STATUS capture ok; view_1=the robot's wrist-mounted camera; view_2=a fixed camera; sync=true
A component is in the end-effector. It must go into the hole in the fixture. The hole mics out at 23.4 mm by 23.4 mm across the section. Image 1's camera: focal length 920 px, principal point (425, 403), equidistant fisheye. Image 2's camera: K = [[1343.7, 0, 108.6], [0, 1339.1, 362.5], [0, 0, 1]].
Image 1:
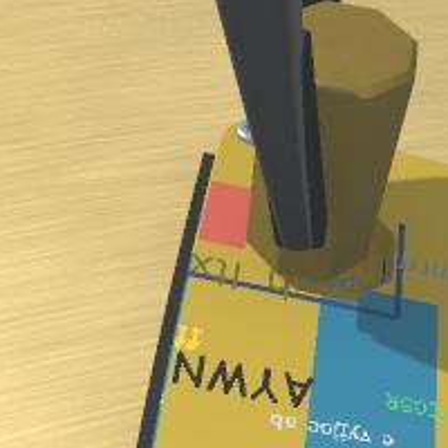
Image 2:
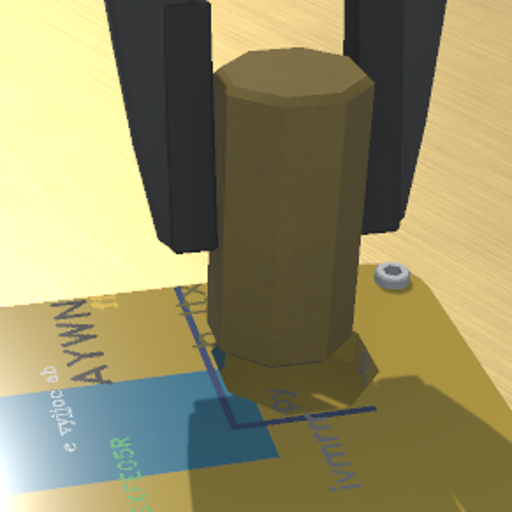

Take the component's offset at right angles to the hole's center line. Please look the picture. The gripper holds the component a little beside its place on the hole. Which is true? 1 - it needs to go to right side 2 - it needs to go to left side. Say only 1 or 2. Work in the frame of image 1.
1
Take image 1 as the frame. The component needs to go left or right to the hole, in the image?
Right
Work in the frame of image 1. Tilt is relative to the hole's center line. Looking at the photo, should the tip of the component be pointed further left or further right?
It should be pointed further left.
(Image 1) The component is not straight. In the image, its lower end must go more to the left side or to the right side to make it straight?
left
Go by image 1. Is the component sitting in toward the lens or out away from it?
in
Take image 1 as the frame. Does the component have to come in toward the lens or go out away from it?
out
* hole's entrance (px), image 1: (330, 242)
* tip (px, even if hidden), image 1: (308, 235)
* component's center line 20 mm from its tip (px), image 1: (323, 151)
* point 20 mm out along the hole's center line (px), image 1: (361, 164)
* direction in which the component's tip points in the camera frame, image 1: [-0.22, 0.50, 0.84]
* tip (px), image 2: (278, 334)
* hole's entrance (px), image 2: (294, 361)
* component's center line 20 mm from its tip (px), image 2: (285, 215)
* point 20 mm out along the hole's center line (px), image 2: (306, 251)
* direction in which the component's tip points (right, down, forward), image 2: [0.02, 0.85, 0.53]
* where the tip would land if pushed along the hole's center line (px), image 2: (277, 345)
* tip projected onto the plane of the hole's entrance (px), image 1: (305, 243)
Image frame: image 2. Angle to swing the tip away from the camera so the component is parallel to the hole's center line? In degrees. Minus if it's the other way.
6.2
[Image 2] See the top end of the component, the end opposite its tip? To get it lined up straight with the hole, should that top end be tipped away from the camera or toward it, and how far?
Toward the camera, 6.2 degrees.
